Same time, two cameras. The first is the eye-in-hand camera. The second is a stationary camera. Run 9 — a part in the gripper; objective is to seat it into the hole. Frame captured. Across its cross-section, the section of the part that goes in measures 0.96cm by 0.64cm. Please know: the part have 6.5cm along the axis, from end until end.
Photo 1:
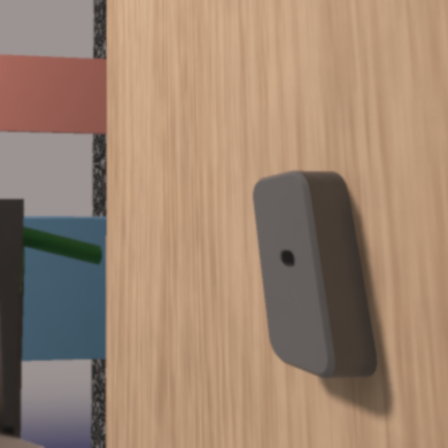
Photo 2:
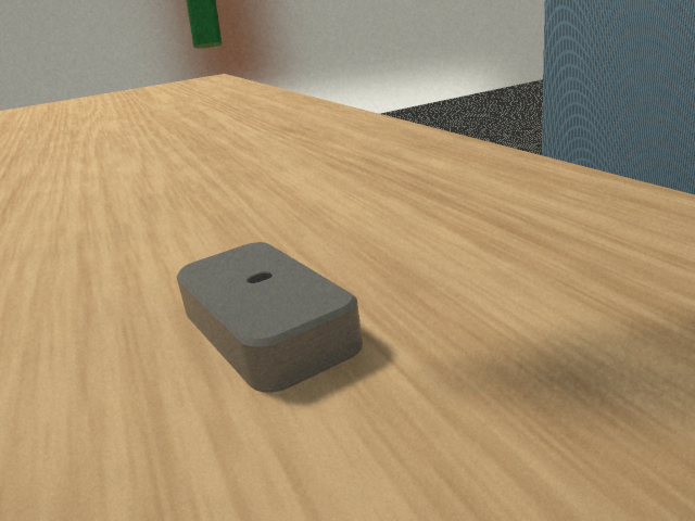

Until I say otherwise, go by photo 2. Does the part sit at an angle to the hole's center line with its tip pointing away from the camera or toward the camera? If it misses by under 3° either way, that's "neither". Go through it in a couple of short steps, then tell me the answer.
If it were straight, the part would be seen about 87° from end-on
It's seen about 103° from end-on
Its back end leans 103 - 87 = 16° away from the camera, so its tip points toward the camera
=> toward
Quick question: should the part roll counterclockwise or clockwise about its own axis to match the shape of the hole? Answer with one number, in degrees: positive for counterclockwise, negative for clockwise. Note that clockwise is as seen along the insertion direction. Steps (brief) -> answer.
Across its tip, its midline runs from (194,47) to (221,43)
Matched to the hole, that would run from (194,45) to (221,45)
So it's rolled about 34° clockwise
=> 34
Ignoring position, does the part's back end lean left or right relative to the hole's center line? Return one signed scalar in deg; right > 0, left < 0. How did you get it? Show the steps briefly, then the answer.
Tip at (207,45)
10 mm back along its center line: (203,13)
If it were straight, that would be at (201,12)
The difference has a component of 1.6 px right
At about 3.1 px/mm, that's 1.6 / 3.1 = 0.5 mm
Its back end leans asin(0.5 / 10) = 3° that way, so its tip points left
=> 3
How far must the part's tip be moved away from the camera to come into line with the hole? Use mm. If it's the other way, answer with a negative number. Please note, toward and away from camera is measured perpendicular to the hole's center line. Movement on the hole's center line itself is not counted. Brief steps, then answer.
Photo 2: tip at (207,45), hole at (259,277)
Photo 1: tip at (98,255), hole at (287,258)
Let g be the gap along the axis, d the offset away from photo 2's camera, and s the offset to the right in photo 2
s ≈ -1.7 mm
In photo 2 it looks 79.0 mm out along the axis: 0.91 g + 0.42 d = 79.0
In photo 1 it looks -1.8 mm across the axis (down is positive): -0.92 d + 0.38 s = -1.8
Solving: g = 86.2 mm, d = 1.3 mm
=> -1.3
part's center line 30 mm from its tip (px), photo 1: (33,238)
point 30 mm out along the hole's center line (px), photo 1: (223,258)
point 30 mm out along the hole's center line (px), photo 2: (245,205)
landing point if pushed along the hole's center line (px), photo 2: (255,276)
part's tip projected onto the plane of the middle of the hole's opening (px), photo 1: (285,254)
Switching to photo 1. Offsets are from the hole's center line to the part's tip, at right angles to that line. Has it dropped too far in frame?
No
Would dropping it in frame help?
Yes
